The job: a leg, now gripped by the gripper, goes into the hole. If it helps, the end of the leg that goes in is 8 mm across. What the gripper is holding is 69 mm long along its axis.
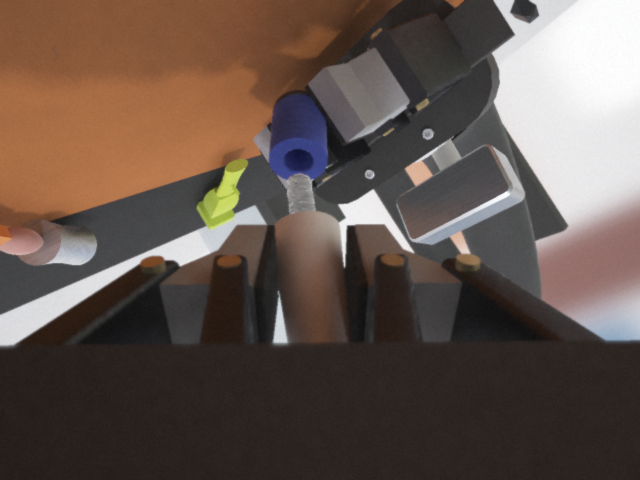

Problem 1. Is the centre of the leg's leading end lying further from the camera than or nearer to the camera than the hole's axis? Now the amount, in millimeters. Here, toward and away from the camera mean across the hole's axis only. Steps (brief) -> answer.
Tip at [298, 182], hole at [298, 161]
Gap along the axis ≈ 5.2 mm
Pushed straight in, it lands at [298, 170]
Its miss has a component of 8.8 px further from the camera
Scale that way ≈ 2.3 px/mm
Offset = 8.8 / 2.3 = 3.8 mm
Answer: 3.8 mm further

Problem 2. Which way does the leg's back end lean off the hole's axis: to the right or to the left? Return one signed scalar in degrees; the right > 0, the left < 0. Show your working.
Tip at [298, 182]
50 mm back along its center line: [318, 333]
If it were straight, that would be at [295, 335]
The difference has a component of 22.3 px to the right
At about 4.18 px/mm, that's 22.3 / 4.18 = 5.3 mm
Its back end leans asin(5.3 / 50) = 6° that way, so its tip points to the left
Answer: 6

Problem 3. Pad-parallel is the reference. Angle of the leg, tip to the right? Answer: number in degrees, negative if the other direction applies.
-6
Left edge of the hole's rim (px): [283, 160]
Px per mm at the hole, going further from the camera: 2.4
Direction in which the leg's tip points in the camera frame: [-0.12, -0.81, 0.58]
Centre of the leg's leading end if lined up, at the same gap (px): [298, 173]
